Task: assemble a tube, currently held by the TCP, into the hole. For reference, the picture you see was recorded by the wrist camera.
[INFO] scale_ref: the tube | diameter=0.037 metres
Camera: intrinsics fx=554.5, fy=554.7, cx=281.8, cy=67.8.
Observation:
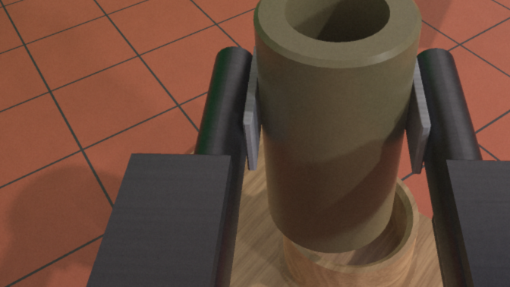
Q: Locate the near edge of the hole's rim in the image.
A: (347, 261)
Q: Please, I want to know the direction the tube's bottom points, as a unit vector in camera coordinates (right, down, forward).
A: [0.03, 0.76, 0.65]
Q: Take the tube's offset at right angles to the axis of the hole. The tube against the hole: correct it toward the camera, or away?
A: away
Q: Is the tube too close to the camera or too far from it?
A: Too close
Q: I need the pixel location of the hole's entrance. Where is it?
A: (349, 210)
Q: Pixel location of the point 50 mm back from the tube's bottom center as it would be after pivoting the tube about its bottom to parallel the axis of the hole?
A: (334, 70)
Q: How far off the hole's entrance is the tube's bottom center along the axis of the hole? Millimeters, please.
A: 16.8 mm
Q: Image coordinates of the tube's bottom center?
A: (329, 197)
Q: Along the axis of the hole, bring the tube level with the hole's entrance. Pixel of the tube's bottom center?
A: (328, 230)
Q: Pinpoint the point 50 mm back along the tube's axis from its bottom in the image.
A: (334, 70)
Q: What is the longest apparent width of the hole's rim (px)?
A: 115 px
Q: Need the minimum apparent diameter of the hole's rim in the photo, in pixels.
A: 95 px
